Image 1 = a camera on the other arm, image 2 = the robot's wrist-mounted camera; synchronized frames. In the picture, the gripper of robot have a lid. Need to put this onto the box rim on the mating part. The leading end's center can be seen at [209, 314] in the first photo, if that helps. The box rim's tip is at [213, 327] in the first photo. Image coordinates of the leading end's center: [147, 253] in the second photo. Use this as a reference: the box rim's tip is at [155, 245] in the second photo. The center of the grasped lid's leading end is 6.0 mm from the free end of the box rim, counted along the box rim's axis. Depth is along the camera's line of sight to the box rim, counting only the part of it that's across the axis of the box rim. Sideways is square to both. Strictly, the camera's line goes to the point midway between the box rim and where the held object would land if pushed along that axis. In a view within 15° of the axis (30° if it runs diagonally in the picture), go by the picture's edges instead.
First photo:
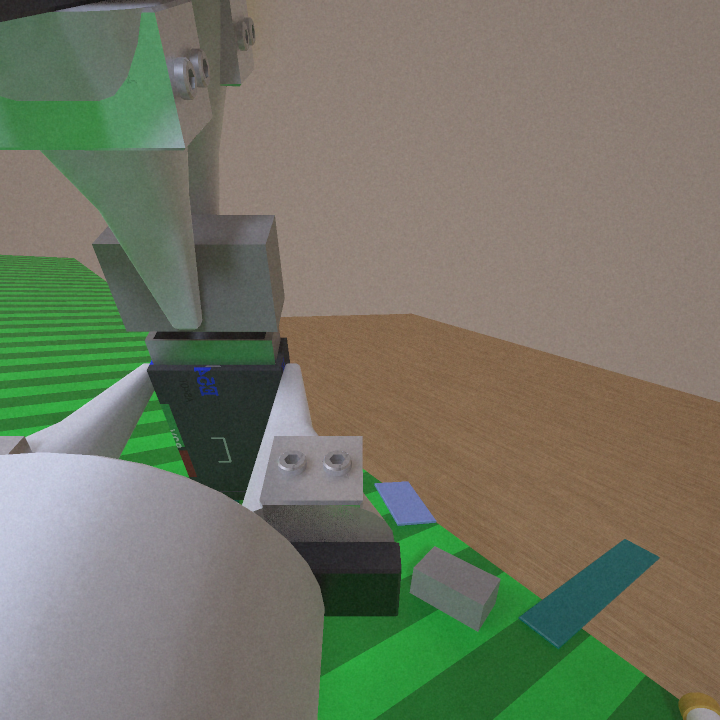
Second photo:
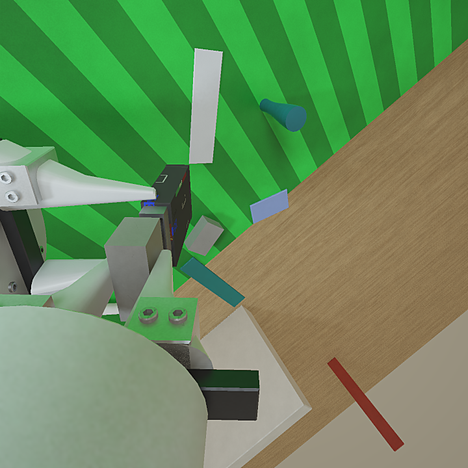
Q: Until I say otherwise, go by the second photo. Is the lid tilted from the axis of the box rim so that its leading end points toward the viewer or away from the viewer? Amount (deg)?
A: 0 degrees
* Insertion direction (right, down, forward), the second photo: [0.01, -0.48, 0.88]

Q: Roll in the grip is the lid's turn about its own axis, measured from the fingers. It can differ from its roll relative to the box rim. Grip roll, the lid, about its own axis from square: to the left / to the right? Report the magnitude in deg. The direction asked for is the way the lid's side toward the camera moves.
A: 0 degrees
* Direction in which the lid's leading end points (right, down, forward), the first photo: [0.00, 0.76, 0.66]

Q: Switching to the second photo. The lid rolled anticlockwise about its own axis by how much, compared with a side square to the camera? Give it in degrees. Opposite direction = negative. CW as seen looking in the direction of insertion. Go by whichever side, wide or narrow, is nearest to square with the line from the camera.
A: 27
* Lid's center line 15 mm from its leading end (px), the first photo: [197, 264]
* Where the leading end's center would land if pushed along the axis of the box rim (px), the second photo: [150, 247]

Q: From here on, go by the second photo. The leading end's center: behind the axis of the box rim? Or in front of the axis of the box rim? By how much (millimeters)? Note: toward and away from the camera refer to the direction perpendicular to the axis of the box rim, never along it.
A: Behind, 2 mm

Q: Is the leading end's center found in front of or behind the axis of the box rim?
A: Behind
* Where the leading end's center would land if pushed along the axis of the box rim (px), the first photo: [214, 332]
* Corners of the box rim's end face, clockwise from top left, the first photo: [158, 315], [277, 315], [271, 340], [144, 340]
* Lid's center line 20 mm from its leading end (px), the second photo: [135, 279]

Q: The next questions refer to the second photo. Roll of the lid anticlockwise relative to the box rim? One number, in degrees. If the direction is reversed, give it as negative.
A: 0
